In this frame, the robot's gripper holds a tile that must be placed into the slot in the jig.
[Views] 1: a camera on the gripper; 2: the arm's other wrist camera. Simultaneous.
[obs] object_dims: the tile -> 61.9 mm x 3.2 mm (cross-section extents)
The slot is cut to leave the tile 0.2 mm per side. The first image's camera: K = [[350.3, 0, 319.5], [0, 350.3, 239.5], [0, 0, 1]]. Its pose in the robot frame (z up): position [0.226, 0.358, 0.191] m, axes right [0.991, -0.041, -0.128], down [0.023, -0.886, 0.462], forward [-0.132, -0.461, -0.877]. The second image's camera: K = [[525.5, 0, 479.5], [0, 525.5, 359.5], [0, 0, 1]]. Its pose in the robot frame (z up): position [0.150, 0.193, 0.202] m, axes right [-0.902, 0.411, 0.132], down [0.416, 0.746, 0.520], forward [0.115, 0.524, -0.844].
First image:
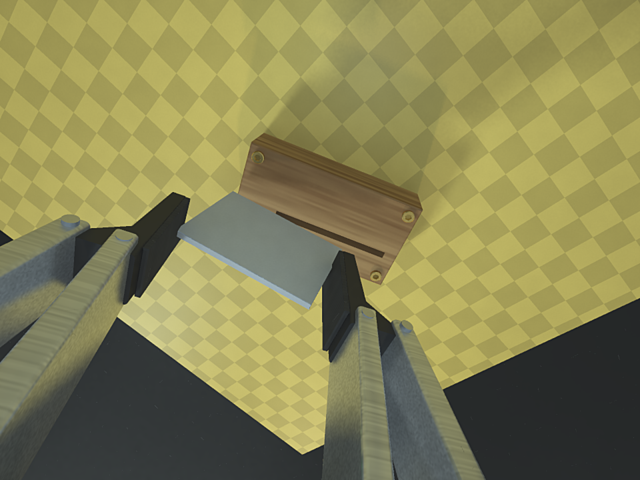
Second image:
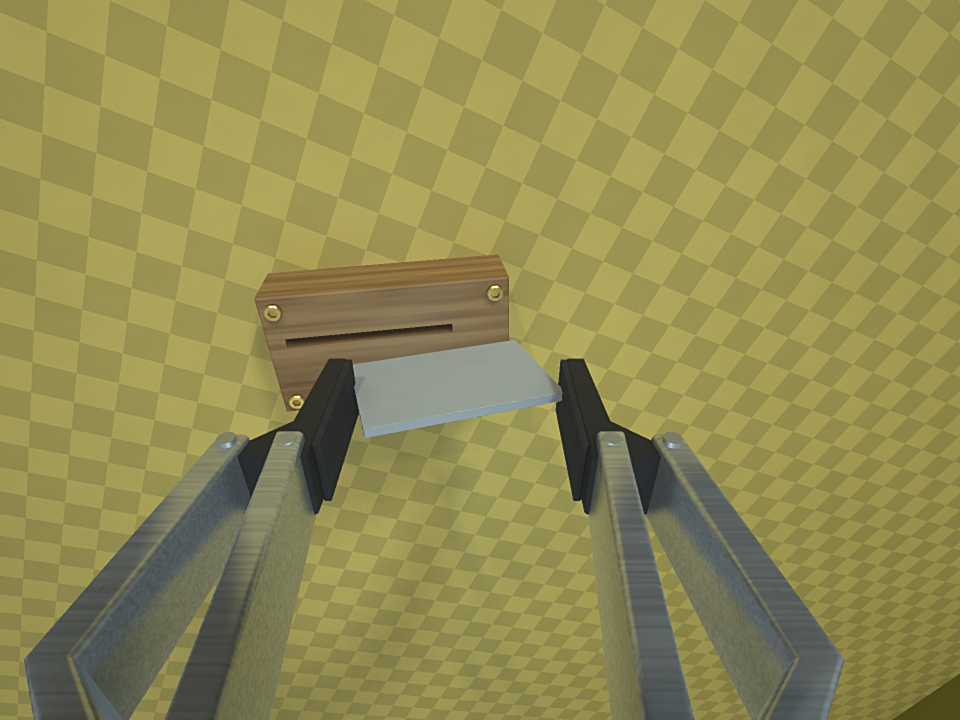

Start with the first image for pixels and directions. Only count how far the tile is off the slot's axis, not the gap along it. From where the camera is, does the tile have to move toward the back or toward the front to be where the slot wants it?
back
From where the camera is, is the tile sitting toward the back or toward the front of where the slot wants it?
front
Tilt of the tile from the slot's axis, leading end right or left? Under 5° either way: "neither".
right
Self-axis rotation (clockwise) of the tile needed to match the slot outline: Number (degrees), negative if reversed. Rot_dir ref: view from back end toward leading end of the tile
-2
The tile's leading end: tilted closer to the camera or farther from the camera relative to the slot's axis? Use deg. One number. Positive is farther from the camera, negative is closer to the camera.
-6
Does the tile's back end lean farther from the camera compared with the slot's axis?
yes
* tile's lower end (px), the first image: (286, 222)
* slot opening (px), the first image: (330, 234)
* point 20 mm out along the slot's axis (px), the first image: (325, 253)
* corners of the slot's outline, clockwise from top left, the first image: (276, 210), (385, 252), (382, 258), (274, 216)
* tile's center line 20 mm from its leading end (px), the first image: (268, 241)
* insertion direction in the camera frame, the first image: [0.13, -0.46, 0.88]
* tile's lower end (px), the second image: (435, 355)
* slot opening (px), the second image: (370, 335)
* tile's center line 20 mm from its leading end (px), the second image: (449, 379)
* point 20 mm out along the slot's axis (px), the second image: (367, 363)
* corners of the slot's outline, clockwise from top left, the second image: (284, 339), (452, 323), (452, 332), (287, 347)
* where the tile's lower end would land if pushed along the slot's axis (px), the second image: (433, 339)
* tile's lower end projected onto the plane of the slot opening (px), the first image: (291, 212)
